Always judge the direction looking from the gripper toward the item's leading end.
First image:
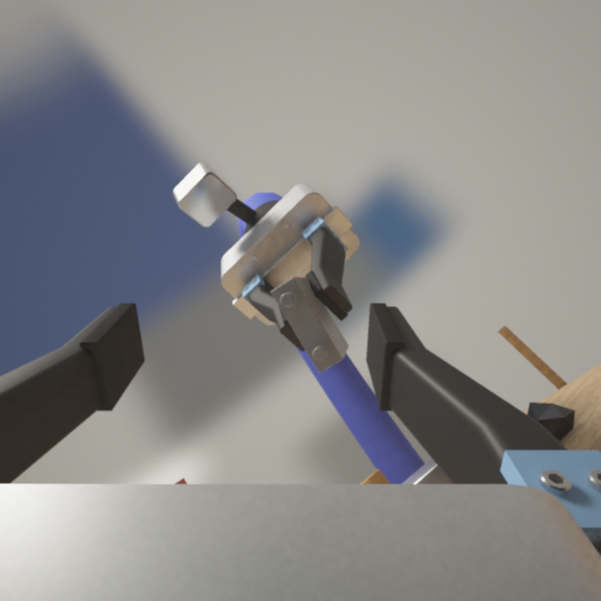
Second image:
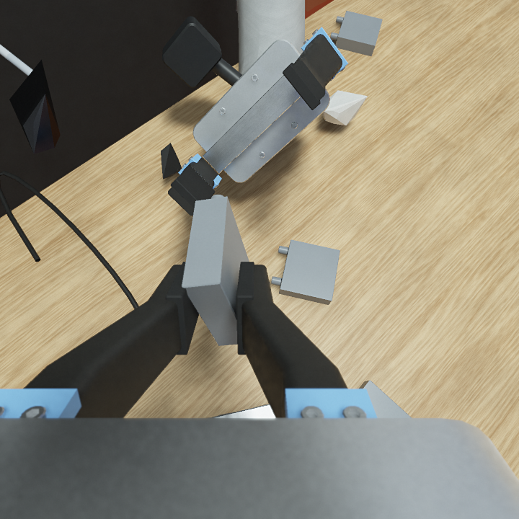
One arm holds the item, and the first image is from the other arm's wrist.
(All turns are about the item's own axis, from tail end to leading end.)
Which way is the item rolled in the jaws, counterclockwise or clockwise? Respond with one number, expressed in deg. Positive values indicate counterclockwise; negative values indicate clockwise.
11
